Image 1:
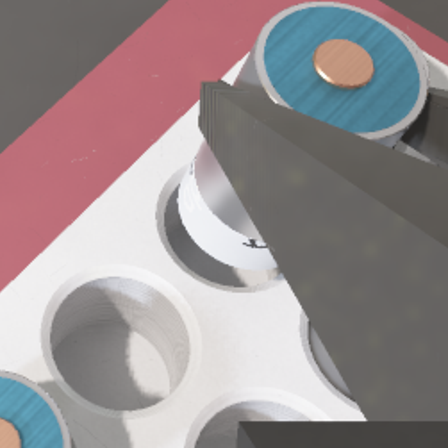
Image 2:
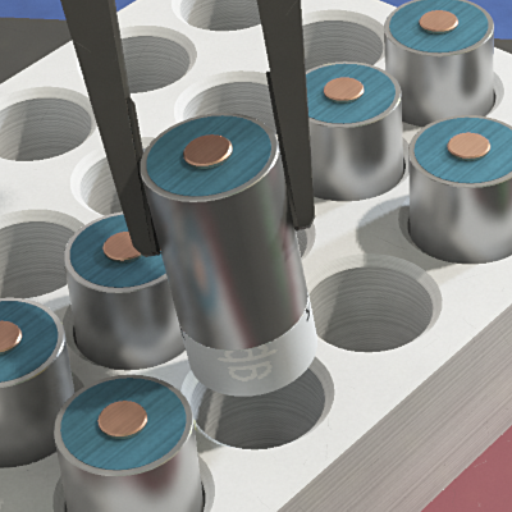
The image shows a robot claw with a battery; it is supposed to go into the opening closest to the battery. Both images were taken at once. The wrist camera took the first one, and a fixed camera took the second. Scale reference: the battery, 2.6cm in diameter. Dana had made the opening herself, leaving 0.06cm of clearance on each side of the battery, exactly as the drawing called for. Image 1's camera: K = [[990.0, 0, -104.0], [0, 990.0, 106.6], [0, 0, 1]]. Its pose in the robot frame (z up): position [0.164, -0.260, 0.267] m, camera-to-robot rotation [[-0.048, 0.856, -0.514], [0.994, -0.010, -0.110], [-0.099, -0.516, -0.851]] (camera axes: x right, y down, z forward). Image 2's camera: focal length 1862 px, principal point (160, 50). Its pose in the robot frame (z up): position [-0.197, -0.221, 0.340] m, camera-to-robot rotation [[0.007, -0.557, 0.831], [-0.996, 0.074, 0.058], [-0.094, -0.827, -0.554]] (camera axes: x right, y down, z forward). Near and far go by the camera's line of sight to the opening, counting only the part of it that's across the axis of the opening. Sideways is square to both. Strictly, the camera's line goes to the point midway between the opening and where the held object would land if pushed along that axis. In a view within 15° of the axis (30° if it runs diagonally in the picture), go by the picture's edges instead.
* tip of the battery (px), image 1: (244, 209)
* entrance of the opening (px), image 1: (232, 221)
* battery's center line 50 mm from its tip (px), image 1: (341, 66)
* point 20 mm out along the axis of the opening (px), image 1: (252, 177)
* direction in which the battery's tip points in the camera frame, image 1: [0.00, 0.53, 0.85]
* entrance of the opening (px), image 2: (257, 393)
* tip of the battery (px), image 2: (253, 350)
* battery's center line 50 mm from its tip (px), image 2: (208, 154)
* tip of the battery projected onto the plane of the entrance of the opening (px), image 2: (256, 386)
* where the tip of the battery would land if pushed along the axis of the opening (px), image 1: (234, 229)
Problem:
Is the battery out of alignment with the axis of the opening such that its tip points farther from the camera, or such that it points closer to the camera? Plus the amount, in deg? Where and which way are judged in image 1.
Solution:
closer, 3°
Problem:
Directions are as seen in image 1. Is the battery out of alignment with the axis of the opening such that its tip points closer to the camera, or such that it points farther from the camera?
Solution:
closer
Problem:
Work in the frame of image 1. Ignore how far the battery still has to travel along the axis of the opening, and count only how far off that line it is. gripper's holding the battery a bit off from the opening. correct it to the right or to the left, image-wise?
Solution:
to the left
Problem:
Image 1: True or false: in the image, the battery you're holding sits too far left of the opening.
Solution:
False
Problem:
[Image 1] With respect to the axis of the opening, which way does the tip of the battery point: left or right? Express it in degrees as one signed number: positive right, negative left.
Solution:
-5
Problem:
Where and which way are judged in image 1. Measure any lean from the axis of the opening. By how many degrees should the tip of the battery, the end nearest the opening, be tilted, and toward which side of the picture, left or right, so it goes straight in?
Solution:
5° to the right
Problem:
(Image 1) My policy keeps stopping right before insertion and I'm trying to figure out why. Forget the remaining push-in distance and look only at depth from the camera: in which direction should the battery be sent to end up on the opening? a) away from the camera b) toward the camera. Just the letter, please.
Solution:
a
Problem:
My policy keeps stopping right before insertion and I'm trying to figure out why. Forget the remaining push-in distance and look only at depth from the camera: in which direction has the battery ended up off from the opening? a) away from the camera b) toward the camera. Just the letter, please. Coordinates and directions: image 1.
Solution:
b
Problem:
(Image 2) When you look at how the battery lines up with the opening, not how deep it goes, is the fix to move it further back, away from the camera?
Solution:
No
